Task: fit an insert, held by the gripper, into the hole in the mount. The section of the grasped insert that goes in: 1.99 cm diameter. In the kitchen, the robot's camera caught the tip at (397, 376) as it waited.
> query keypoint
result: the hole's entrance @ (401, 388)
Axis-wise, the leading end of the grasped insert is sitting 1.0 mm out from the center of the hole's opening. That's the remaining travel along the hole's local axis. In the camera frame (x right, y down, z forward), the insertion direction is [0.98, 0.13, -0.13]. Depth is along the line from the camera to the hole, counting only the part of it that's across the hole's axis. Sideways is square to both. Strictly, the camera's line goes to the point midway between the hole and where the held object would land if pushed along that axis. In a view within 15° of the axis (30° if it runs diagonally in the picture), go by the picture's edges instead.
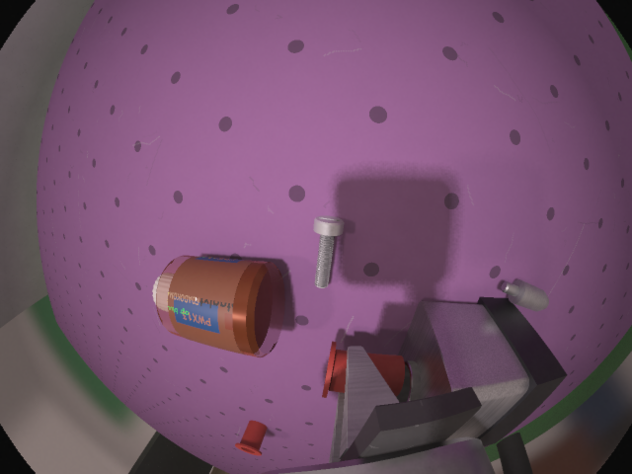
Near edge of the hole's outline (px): (409, 389)
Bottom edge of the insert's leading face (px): (395, 396)
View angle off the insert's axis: 73 degrees
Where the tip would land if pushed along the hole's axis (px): (399, 376)
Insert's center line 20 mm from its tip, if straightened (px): (355, 372)
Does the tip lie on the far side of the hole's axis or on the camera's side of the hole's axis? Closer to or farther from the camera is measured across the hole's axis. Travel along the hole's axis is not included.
Far side
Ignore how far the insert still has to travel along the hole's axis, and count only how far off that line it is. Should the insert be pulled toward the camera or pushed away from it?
pulled
